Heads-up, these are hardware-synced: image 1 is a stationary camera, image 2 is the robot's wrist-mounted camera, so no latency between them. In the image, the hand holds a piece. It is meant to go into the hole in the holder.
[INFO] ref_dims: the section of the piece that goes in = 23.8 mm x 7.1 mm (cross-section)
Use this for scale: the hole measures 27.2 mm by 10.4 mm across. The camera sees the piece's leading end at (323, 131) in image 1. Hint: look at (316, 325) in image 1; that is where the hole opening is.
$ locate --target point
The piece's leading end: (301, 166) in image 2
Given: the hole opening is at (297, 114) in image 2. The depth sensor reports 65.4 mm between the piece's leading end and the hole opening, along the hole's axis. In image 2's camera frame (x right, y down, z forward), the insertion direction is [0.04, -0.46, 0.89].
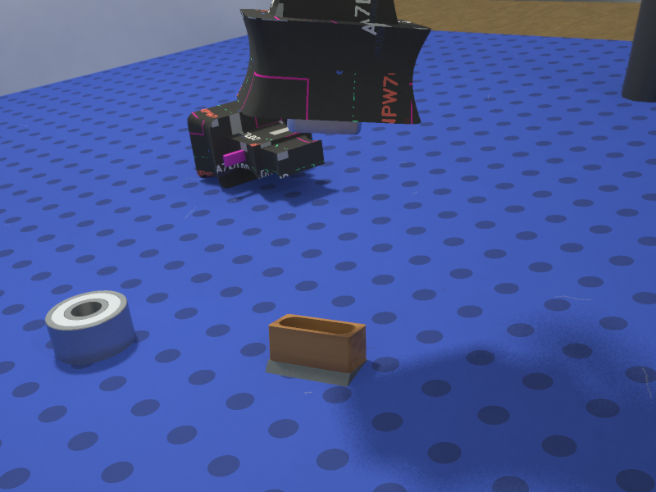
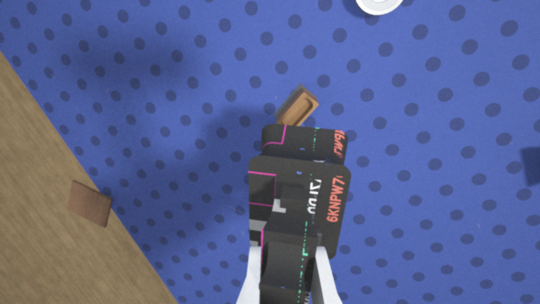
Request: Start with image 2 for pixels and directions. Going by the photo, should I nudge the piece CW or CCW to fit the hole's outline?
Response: Nudge it 36.3° CW.
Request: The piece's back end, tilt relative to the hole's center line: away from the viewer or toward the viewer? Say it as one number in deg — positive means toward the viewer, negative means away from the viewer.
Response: -3.3
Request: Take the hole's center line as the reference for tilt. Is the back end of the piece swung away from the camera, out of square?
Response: Yes
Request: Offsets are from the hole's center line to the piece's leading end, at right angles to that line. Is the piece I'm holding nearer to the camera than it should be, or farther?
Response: It's farther than it should be.
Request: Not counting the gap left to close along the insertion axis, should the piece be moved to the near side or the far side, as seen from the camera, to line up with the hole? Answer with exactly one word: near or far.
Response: near
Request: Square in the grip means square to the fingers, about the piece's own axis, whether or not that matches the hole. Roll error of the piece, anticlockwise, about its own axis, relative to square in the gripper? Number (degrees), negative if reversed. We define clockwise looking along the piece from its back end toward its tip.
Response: -1.4
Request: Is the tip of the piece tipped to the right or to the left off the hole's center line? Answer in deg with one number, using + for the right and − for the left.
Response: 7.6
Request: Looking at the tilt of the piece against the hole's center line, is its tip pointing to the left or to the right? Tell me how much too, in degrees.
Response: 7.6° right
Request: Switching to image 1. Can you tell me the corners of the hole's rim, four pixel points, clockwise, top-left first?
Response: (274, 324), (289, 315), (359, 325), (346, 335)
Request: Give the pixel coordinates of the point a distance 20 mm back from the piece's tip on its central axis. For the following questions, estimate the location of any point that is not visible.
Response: (328, 68)
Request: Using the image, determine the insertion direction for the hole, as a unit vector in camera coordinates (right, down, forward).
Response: [0.02, 0.97, 0.23]
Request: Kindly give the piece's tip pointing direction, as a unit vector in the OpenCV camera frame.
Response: [-0.08, 0.94, 0.34]
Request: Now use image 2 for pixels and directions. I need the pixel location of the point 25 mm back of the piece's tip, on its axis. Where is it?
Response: (297, 197)
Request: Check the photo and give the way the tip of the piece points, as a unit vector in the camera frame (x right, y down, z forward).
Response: [0.17, -0.52, 0.84]
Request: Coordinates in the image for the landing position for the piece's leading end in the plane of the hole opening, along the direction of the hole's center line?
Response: (297, 119)
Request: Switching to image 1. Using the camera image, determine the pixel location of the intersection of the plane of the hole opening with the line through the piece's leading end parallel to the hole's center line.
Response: (328, 323)
